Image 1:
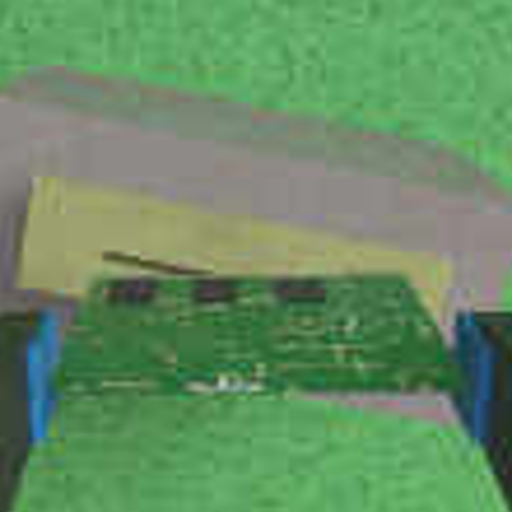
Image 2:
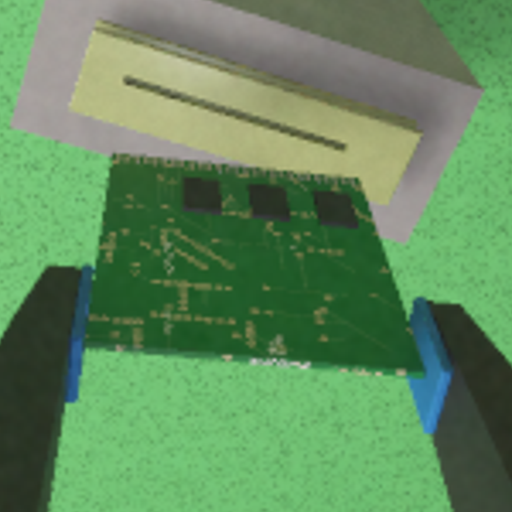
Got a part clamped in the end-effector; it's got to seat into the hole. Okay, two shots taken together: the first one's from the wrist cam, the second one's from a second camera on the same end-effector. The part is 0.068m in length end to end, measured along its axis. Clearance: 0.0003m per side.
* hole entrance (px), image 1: (245, 285)
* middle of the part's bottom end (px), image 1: (249, 277)
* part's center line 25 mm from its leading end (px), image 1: (251, 310)
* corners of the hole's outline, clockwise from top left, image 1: (105, 250), (387, 308), (384, 319), (103, 261)
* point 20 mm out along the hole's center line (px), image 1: (246, 309)
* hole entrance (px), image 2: (237, 114)
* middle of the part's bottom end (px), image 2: (236, 168)
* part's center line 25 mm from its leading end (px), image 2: (242, 225)
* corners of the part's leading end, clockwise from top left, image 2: (115, 152), (356, 177), (354, 183), (115, 159)
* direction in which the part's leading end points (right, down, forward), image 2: [-0.02, -0.46, 0.89]
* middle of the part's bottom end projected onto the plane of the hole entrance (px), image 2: (232, 134)
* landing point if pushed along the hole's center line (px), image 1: (248, 258)

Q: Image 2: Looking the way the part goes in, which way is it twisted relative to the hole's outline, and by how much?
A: Counterclockwise, 11.9°

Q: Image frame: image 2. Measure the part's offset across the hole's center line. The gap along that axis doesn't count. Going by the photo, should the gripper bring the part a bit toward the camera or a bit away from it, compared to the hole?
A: A bit toward the camera, 5.0 mm.

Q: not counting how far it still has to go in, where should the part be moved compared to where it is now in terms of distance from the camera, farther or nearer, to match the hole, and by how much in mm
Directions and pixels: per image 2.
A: nearer, 5.0 mm

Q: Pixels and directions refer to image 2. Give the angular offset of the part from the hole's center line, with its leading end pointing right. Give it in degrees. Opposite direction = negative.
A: 0.0
